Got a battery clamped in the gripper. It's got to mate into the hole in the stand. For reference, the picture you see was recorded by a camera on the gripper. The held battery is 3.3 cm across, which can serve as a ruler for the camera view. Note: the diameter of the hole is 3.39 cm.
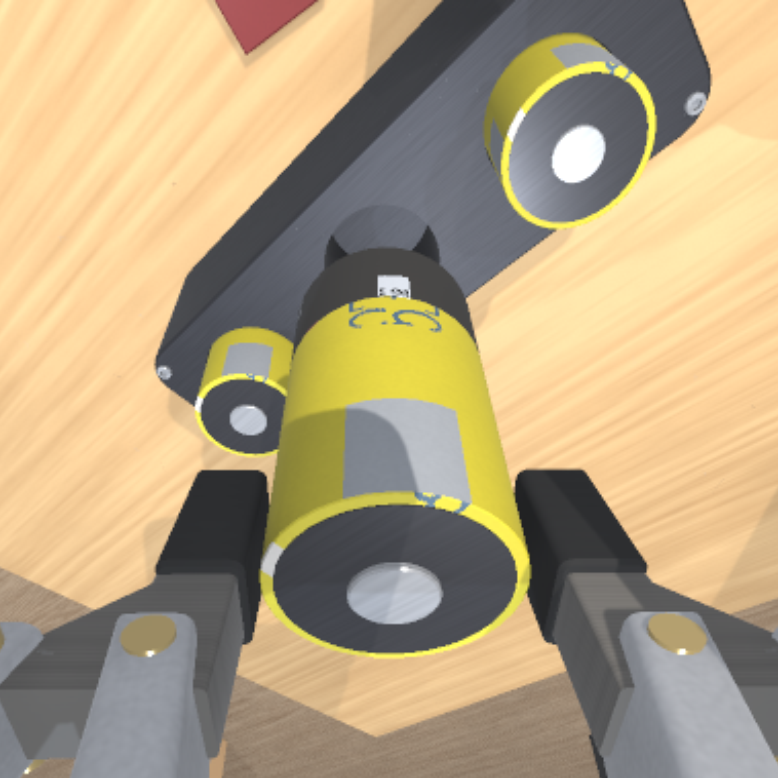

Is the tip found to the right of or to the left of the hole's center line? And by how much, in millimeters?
left, 0.7 mm
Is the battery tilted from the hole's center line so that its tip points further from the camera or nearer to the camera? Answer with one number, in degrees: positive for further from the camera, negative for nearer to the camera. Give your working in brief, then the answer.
Tip at (383, 333)
50 mm back along its center line: (391, 524)
If it were straight, that would be at (395, 532)
The difference has a component of 8.0 px nearer to the camera
At about 4.77 px/mm, that's 8.0 / 4.77 = 1.7 mm
Its back end leans asin(1.7 / 50) = 2° that way, so its tip points further from the camera
Answer: 2
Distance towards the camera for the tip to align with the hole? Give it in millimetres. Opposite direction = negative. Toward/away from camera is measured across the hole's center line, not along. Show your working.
Tip at (383, 333), hole at (381, 265)
Gap along the axis ≈ 69.7 mm
Pushed straight in, it lands at (374, 191)
Its miss has a component of 74.2 px nearer to the camera
Scale that way ≈ 3.62 px/mm
Offset = 74.2 / 3.62 = 20.5 mm
Answer: -20.5
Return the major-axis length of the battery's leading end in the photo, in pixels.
173 px
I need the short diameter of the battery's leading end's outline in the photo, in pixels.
156 px
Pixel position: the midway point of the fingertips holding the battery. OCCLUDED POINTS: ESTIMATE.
(390, 507)
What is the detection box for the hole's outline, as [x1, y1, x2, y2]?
[324, 204, 439, 317]
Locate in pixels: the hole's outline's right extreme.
(439, 259)
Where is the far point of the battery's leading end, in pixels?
(387, 403)
